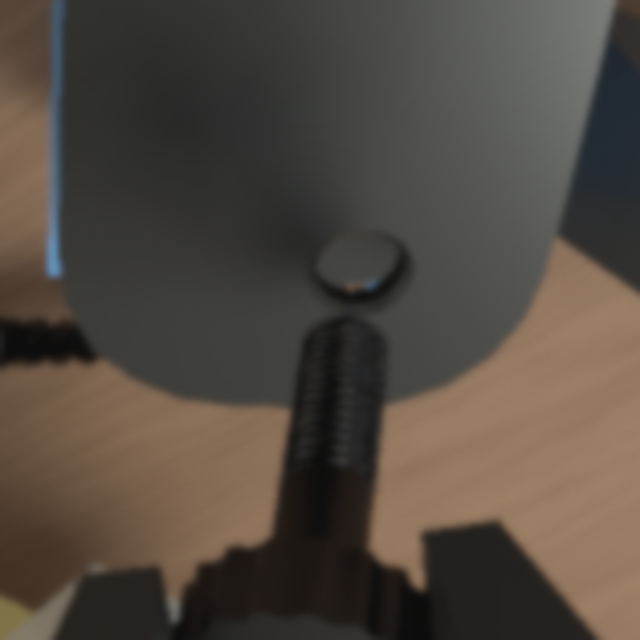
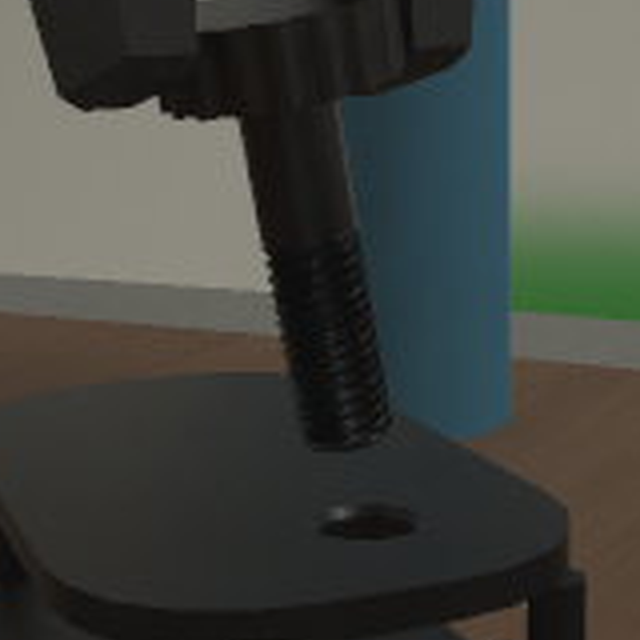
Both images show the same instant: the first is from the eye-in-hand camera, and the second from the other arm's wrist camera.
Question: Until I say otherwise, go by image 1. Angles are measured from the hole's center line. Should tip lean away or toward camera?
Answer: away
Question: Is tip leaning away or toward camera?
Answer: toward
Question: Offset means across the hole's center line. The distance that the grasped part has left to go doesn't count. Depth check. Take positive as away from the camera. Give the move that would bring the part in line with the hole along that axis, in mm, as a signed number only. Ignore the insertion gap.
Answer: -1.1
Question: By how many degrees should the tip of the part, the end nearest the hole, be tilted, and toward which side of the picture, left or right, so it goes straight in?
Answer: 13° to the left
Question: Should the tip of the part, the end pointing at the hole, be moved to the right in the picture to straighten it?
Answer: No
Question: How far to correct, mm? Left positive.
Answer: -2.8 mm
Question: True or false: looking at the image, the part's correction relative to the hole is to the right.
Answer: True
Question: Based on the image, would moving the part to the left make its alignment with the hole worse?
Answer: Yes
